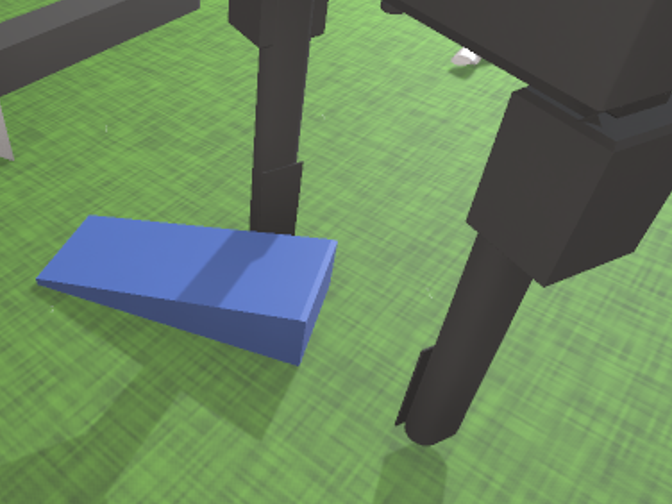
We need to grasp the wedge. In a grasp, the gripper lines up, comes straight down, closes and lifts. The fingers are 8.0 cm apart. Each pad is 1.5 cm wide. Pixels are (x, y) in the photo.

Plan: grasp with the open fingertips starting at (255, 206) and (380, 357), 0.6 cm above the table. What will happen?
A finger catches its edge, and pushes it aside.
